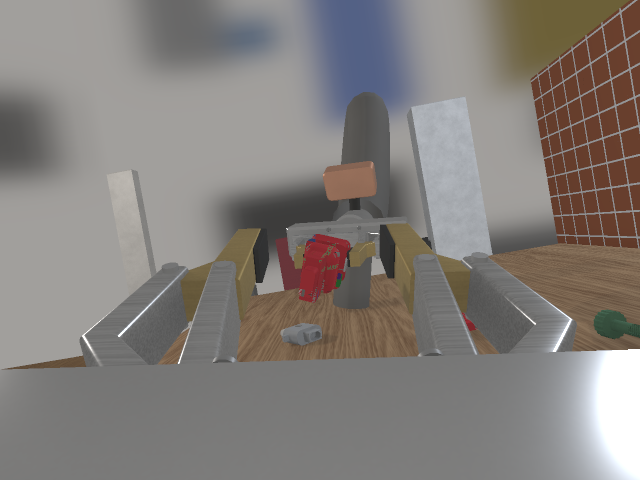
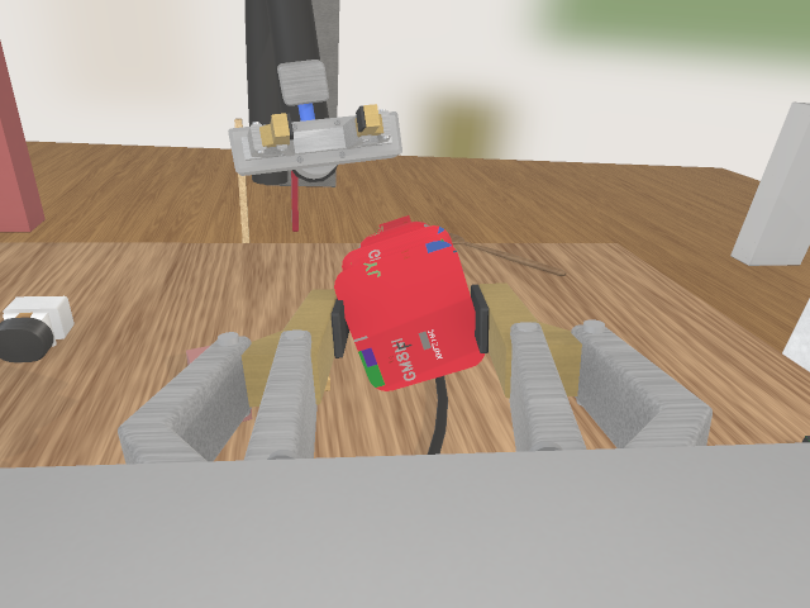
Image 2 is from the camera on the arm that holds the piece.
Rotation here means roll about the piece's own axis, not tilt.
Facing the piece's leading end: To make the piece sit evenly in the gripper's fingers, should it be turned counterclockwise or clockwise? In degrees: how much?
counterclockwise, 15.7 deg
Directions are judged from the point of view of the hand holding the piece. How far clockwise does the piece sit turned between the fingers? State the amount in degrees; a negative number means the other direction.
-15.7
